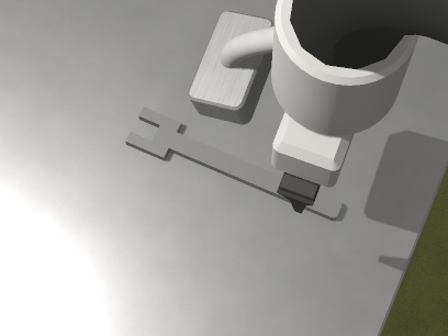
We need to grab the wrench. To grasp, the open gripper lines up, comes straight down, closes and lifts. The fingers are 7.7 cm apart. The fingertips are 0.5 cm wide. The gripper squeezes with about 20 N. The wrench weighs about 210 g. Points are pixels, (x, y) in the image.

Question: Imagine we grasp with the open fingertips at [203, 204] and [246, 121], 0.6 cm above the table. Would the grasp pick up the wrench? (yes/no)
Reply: yes
